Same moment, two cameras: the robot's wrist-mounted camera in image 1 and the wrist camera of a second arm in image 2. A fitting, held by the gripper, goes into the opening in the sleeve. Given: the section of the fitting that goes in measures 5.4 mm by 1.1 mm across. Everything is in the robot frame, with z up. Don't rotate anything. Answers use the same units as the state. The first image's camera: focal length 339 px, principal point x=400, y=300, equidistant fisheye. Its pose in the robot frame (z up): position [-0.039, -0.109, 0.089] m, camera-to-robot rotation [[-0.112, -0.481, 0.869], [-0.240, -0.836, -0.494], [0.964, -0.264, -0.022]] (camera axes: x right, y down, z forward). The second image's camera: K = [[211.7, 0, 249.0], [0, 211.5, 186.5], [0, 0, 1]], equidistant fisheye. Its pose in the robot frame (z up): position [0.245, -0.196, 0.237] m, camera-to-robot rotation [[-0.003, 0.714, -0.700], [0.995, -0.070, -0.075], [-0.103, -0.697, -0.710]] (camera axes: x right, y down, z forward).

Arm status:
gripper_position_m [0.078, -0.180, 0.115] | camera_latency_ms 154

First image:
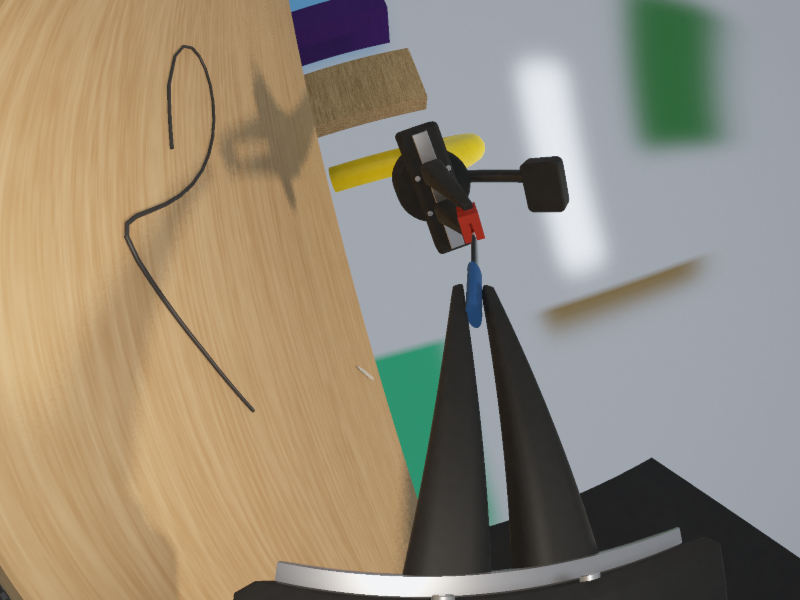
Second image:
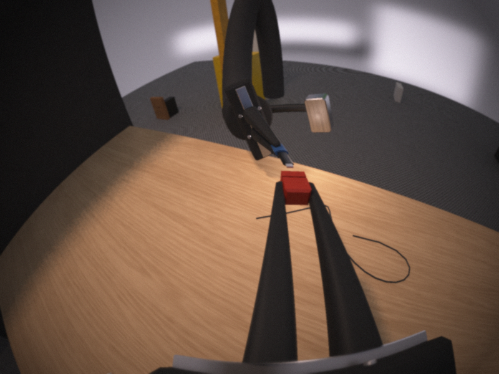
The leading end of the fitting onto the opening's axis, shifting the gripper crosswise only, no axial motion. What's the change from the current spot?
[0.000, -0.001, -0.001]

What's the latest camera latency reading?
154 ms
